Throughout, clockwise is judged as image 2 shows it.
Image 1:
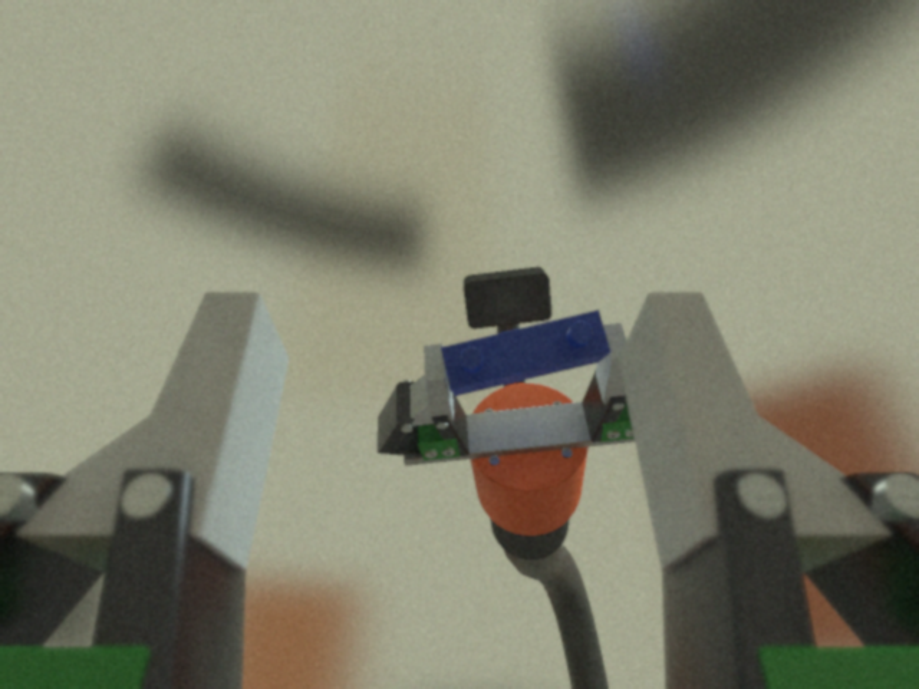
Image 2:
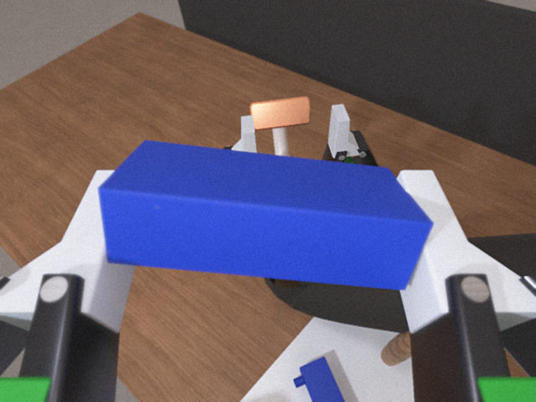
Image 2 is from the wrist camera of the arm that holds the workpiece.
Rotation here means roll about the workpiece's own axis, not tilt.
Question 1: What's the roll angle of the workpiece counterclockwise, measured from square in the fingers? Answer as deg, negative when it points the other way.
-7
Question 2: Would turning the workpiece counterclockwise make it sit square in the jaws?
yes
